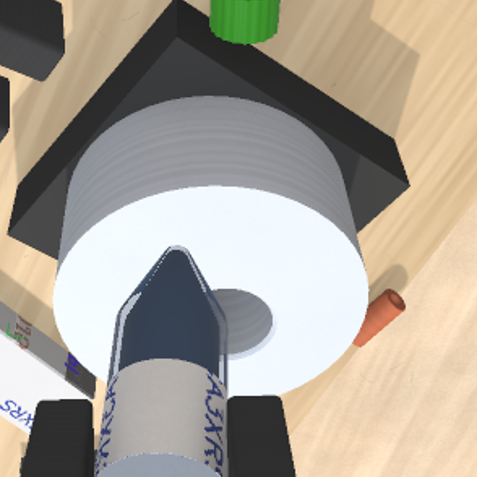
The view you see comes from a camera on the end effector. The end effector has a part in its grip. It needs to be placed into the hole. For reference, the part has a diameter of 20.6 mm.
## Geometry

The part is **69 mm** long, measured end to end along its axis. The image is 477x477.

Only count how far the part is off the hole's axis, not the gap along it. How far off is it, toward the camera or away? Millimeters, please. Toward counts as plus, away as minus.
+34 mm
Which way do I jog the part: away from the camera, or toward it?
away
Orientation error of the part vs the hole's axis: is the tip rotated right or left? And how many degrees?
3 degrees right
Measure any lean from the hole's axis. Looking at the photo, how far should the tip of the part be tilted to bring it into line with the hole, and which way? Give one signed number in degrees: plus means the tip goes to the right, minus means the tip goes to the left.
-3°
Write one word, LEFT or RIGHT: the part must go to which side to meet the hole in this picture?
RIGHT
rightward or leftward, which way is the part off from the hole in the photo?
leftward
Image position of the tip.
(177, 254)
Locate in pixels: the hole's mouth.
(224, 325)
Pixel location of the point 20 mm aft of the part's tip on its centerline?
(171, 333)
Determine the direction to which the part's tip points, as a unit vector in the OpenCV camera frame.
[0.02, -0.56, 0.83]
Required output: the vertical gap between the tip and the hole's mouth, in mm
11
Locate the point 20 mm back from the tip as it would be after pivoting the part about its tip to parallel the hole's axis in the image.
(177, 332)
